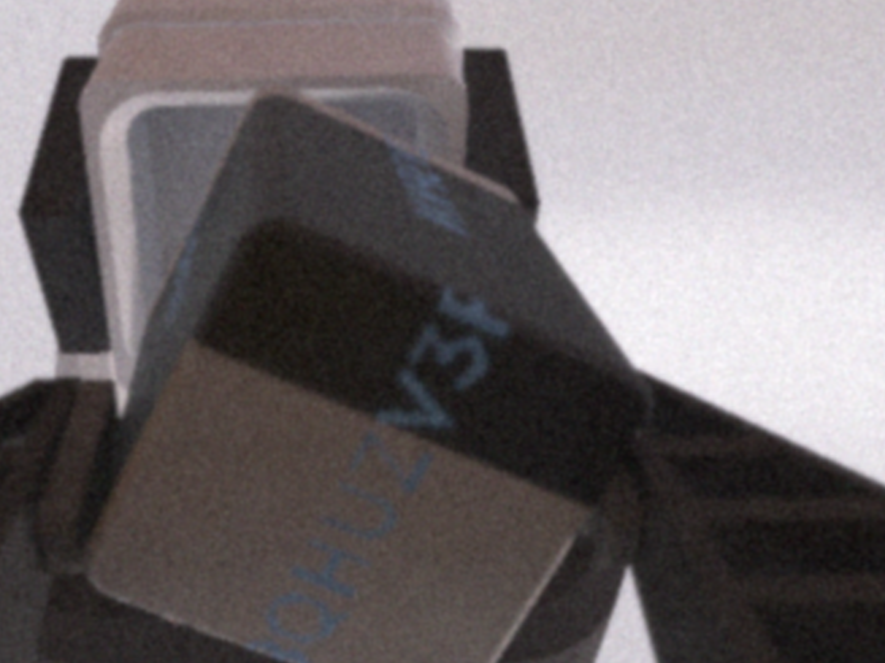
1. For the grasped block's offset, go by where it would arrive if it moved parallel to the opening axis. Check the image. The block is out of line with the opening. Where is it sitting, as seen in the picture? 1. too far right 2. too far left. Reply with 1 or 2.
1

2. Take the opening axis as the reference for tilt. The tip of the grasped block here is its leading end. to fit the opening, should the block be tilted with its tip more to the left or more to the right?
right

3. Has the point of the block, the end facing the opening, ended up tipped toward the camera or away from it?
Away from it

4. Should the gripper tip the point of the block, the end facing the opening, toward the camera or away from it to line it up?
Toward the camera

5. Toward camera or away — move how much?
2.3 mm away from the camera.

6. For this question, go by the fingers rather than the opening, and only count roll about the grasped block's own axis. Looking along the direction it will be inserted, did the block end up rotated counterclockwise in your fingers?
No

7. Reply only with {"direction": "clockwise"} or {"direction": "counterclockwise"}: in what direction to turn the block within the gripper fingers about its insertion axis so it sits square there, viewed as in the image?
{"direction": "counterclockwise"}

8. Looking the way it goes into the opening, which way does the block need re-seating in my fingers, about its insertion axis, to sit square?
Counterclockwise

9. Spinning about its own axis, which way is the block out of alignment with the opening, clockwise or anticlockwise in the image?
It's out clockwise.

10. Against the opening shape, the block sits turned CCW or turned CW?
CW

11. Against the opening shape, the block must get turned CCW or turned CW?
CCW
